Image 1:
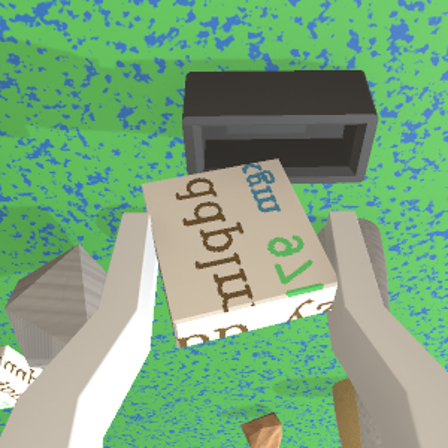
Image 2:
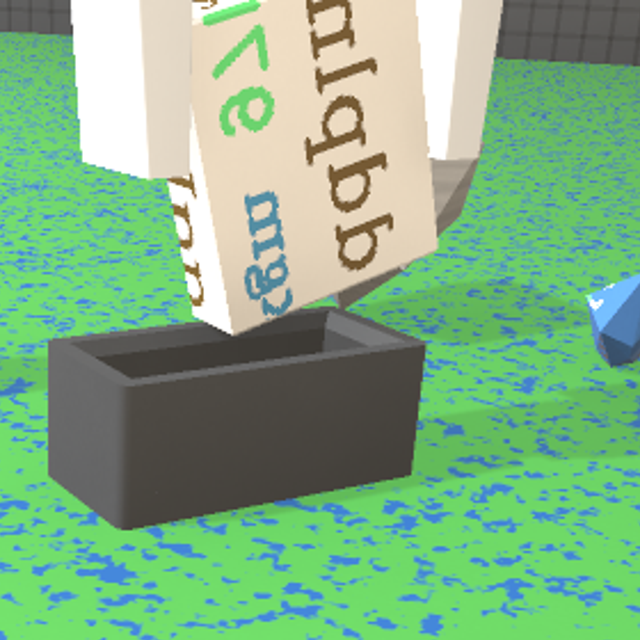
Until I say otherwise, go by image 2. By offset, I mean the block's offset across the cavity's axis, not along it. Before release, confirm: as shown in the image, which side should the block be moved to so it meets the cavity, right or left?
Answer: Left
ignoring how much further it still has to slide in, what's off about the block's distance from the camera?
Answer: it's too far
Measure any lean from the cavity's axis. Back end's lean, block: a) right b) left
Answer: b
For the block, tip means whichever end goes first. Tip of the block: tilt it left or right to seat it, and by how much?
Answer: Left by 12°
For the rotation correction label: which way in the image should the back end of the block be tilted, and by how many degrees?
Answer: Right, 12°
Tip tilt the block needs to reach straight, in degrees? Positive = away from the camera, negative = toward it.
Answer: -9°
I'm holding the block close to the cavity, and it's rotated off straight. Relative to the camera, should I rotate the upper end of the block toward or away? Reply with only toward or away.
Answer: away
